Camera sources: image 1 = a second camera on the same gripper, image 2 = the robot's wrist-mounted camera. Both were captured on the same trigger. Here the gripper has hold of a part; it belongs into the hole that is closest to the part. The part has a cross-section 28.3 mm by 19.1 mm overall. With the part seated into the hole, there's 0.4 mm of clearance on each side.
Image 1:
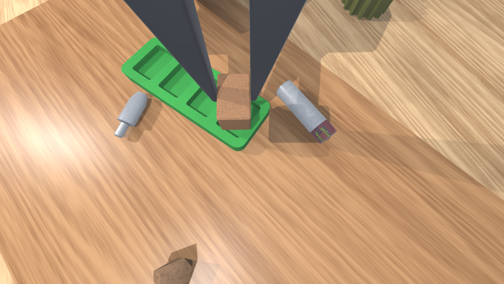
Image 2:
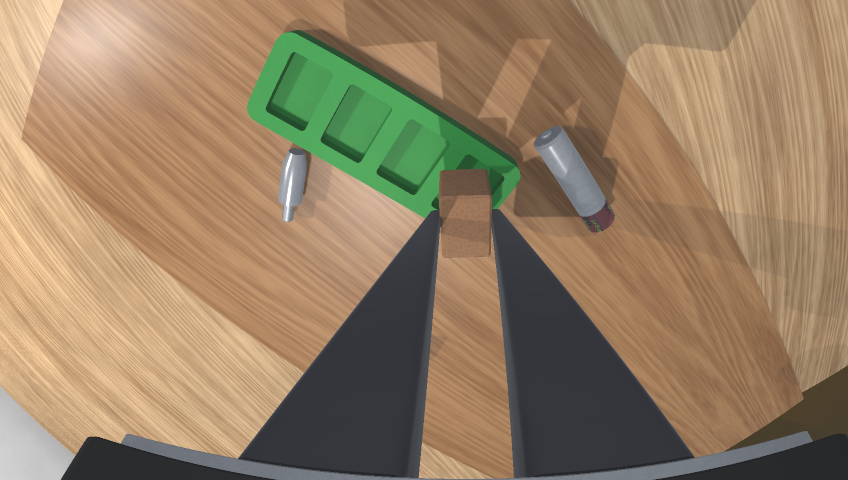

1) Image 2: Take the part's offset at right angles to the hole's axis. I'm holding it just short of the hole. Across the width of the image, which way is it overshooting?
To the left.
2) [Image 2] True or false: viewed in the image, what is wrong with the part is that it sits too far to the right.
False
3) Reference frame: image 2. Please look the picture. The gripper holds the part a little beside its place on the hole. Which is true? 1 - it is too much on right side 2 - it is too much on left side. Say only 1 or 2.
2
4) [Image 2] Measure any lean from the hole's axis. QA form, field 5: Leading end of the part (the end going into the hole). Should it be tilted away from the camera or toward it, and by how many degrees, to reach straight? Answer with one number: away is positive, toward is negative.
6°
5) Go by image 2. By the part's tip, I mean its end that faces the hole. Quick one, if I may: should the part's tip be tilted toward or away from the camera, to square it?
Away
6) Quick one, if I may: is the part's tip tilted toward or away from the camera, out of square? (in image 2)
Toward
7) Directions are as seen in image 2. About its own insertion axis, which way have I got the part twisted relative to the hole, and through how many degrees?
Counterclockwise, through 36 degrees.
